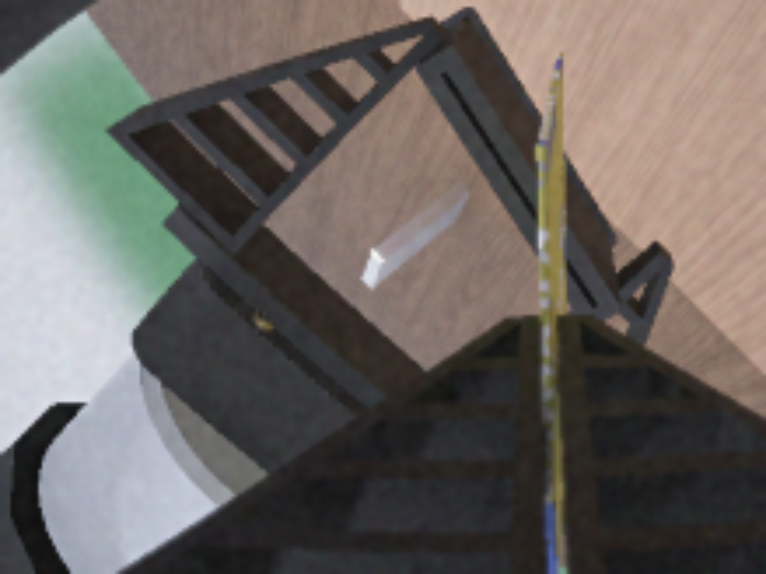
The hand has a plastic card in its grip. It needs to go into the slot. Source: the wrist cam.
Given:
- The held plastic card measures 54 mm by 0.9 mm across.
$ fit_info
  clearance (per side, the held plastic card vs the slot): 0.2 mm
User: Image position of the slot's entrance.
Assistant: (521, 194)

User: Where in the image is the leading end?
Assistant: (562, 201)

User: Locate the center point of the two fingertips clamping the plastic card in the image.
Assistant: (550, 341)

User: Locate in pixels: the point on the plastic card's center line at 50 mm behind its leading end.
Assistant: (555, 292)

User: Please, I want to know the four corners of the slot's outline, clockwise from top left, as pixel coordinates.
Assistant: (443, 79), (449, 75), (596, 302), (590, 305)

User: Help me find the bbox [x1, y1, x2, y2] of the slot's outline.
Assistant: [443, 75, 596, 305]

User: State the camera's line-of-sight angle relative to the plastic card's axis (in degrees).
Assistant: 14°

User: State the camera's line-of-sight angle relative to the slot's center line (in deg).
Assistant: 19°

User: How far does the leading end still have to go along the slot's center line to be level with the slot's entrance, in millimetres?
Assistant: 5.2 mm

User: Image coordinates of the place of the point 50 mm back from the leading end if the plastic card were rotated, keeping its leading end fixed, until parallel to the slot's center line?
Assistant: (566, 323)

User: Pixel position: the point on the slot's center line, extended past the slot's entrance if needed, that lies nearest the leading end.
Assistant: (521, 204)

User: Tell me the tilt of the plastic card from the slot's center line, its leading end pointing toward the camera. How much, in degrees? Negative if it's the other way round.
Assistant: -5

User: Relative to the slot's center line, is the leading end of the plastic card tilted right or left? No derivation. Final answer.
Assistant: Right

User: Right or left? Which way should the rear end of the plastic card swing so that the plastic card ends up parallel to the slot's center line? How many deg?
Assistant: Right, 2°

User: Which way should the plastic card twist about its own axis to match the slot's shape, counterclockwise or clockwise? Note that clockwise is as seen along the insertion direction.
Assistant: Counterclockwise

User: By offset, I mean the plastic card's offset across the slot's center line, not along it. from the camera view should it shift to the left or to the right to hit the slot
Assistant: to the left
